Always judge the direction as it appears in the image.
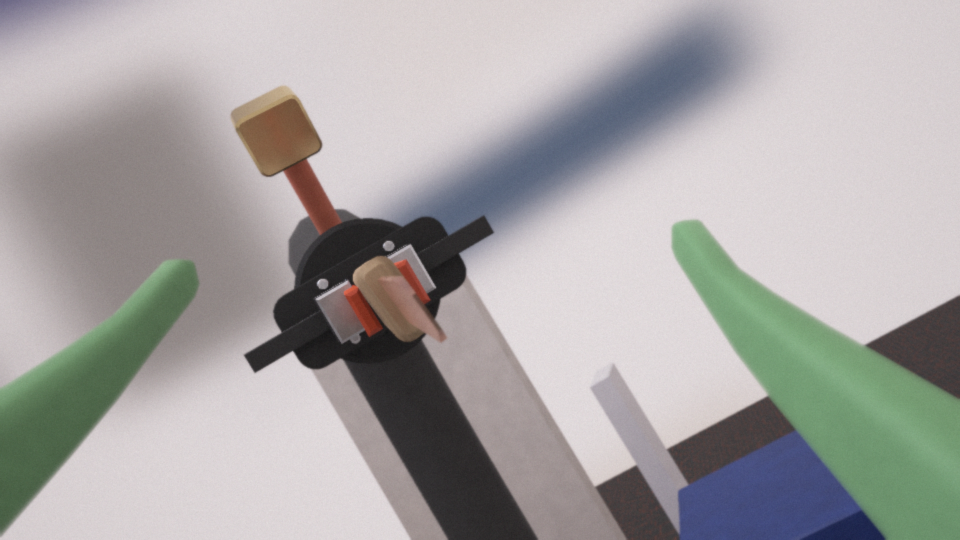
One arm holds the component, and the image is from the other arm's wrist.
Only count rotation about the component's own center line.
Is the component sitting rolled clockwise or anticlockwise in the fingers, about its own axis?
anticlockwise
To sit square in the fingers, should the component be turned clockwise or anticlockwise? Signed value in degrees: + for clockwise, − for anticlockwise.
+5.8
